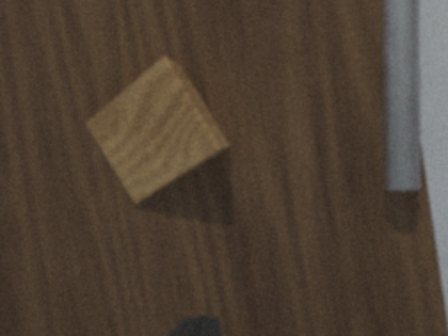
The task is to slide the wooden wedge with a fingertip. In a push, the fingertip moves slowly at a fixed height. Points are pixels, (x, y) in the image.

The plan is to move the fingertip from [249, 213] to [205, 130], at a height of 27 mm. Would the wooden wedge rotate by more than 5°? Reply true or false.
true
